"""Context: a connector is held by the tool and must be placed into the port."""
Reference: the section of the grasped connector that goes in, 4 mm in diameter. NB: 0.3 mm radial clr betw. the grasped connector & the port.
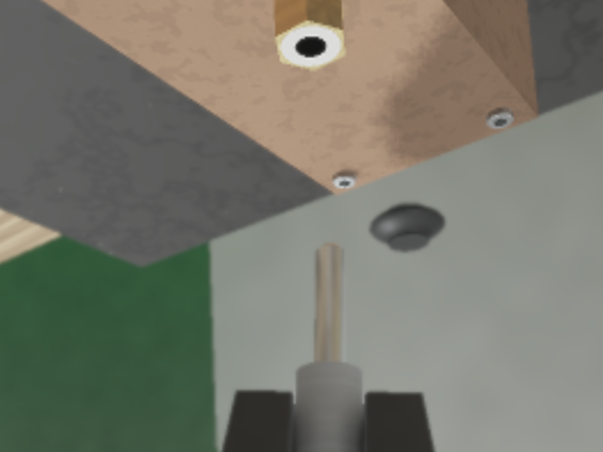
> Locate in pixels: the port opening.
x=310, y=46
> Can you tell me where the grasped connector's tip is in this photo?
x=330, y=248
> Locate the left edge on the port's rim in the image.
x=294, y=47
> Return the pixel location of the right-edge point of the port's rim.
x=327, y=45
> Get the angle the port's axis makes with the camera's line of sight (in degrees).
54.1 degrees
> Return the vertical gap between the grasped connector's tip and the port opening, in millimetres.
30.2 mm
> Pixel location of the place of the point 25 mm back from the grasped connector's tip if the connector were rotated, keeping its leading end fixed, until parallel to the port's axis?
x=341, y=430
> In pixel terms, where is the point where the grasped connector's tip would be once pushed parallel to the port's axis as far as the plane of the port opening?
x=318, y=45
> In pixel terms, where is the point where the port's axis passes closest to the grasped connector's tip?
x=322, y=249
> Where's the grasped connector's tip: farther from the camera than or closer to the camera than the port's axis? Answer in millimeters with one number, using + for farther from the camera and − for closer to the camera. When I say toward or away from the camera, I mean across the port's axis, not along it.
-0.2
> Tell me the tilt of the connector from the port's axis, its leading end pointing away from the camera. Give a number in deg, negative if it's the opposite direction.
5.9
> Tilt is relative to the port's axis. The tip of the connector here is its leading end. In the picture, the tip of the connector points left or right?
right
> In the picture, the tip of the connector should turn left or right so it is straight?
left
